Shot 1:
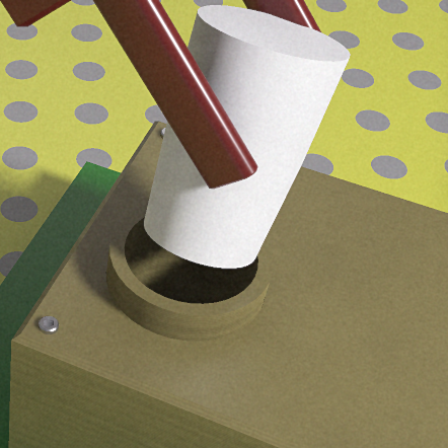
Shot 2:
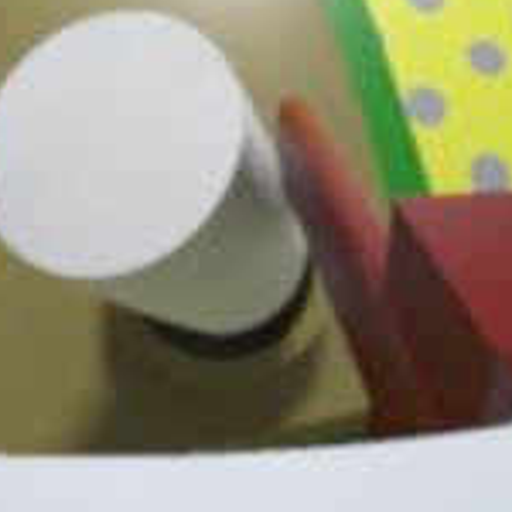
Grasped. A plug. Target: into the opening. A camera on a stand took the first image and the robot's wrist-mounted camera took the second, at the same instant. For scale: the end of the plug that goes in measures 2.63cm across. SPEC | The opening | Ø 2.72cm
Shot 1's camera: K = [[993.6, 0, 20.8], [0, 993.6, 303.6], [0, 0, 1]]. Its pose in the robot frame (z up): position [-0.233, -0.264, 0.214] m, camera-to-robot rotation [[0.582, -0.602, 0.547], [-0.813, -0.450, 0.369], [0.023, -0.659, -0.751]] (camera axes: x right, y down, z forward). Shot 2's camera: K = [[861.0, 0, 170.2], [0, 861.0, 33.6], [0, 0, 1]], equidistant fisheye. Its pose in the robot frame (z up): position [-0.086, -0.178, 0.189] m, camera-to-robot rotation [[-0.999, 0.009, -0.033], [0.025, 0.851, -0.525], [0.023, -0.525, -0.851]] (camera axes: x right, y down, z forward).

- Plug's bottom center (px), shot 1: x=199, y=237
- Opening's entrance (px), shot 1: x=191, y=253
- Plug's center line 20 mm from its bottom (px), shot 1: x=232, y=145
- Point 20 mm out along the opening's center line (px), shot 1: x=207, y=179
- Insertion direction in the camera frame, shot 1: [-0.02, 0.66, 0.75]
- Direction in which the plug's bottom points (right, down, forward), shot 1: [-0.22, 0.83, 0.51]
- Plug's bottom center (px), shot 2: x=224, y=251
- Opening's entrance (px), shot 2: x=221, y=268
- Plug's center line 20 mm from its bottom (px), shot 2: x=177, y=207
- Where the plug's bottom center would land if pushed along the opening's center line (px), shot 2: x=221, y=261
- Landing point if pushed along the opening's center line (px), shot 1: x=195, y=255
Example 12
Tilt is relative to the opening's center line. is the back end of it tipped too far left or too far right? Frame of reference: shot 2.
left
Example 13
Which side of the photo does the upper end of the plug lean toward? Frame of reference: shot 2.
The left.
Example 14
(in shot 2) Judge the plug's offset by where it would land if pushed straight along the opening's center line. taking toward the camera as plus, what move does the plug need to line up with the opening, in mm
+1 mm
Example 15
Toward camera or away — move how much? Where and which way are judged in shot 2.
1 mm toward the camera.
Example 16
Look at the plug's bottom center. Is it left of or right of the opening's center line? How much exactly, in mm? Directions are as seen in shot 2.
0 mm
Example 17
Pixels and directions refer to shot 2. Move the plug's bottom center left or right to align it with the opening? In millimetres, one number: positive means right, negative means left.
0
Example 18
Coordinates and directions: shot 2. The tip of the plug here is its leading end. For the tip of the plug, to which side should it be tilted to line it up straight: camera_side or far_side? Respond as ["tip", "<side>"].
["tip", "camera_side"]
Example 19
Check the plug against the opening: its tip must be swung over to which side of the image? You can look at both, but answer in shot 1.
Right
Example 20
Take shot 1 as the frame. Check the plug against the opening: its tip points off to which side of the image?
Left
